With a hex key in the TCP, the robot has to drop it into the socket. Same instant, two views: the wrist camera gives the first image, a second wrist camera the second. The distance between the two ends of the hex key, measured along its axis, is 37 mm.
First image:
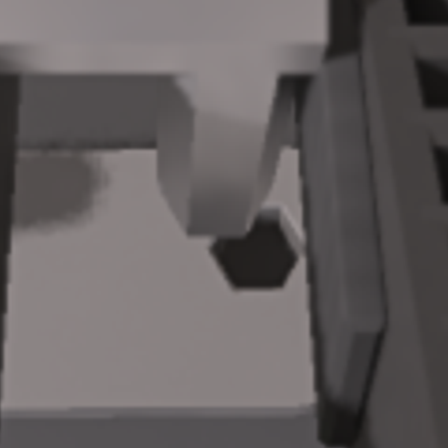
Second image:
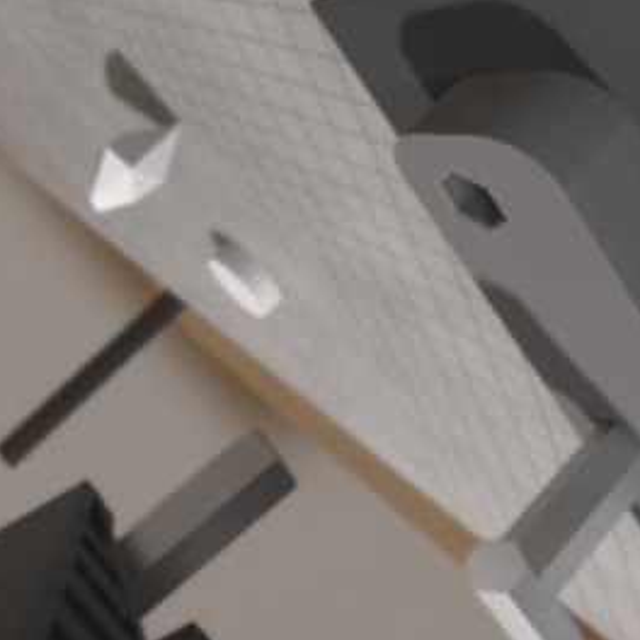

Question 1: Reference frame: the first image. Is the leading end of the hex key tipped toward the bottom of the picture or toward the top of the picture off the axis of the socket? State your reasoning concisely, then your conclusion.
Leading end at [214, 190]
30 mm back along its center line: [235, 17]
If it were straight, that would be at [196, 57]
The difference has a component of 40.4 px toward the top of the picture
At about 19.39 px/mm, that's 40.4 / 19.39 = 2.1 mm
Its tail end leans asin(2.1 / 30) = 4° that way, so its leading end points toward the bottom of the picture
Answer: Down

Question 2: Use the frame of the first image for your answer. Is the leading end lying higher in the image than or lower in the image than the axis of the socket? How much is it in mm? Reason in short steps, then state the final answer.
Leading end at [214, 190], socket at [258, 247]
Gap along the axis ≈ 36.4 mm
Pushed straight in, it lands at [226, 277]
Its miss has a component of 30.2 px toward the bottom of the picture
Scale that way ≈ 10.97 px/mm
Offset = 30.2 / 10.97 = 2.8 mm
Answer: Lower, 2.8 mm

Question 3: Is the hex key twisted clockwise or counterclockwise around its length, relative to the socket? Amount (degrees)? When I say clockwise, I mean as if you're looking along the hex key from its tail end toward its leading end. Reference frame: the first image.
Counterclockwise, 1°

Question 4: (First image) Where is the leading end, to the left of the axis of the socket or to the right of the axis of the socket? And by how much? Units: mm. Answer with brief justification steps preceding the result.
Leading end at [214, 190], socket at [258, 247]
Gap along the axis ≈ 36.4 mm
Pushed straight in, it lands at [226, 277]
Its miss has a component of 32.1 px left
Scale that way ≈ 11.07 px/mm
Offset = 32.1 / 11.07 = 2.9 mm
Answer: Left, 2.9 mm

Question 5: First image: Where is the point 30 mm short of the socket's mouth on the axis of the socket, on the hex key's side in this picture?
[257, 171]

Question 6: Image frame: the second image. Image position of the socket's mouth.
[469, 201]

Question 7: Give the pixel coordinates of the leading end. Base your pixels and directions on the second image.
[275, 453]

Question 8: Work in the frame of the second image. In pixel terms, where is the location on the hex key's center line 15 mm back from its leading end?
[160, 550]

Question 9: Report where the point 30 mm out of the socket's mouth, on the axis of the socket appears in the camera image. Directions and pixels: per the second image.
[289, 381]

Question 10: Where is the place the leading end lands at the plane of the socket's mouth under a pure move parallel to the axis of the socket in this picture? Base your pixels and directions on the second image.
[500, 223]

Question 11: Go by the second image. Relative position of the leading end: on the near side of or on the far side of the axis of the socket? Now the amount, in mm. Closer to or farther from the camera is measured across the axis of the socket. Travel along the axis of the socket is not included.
Near side, 0.5 mm

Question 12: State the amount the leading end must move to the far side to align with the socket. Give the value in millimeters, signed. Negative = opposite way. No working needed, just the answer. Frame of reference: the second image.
0.5
